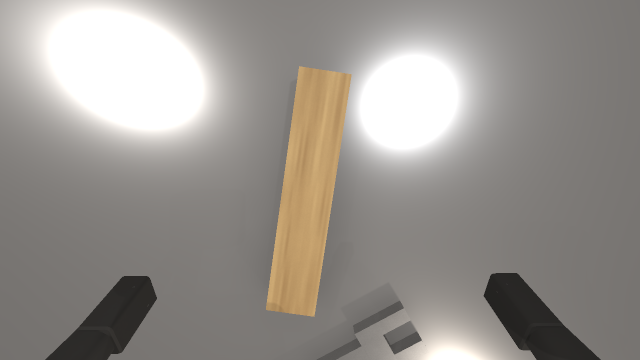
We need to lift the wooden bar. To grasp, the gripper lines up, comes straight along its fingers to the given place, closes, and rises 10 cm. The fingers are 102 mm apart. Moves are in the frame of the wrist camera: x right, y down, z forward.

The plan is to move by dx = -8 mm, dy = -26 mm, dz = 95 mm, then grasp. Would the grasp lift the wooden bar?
Yes

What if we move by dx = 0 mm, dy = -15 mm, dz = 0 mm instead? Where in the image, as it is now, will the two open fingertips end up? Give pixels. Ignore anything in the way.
[154, 239] and [486, 236]

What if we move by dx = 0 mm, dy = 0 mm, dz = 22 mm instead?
[188, 265] and [452, 263]

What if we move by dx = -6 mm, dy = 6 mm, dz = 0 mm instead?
[136, 306] and [467, 303]

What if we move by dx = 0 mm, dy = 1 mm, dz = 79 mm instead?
[234, 236] and [405, 235]

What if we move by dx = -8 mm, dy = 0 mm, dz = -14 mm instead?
[89, 309] and [487, 305]

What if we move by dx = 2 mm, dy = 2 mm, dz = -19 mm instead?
[116, 328] and [542, 325]

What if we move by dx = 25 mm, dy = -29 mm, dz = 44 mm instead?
[265, 189] and [483, 187]

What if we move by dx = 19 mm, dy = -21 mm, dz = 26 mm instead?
[240, 208] and [494, 207]
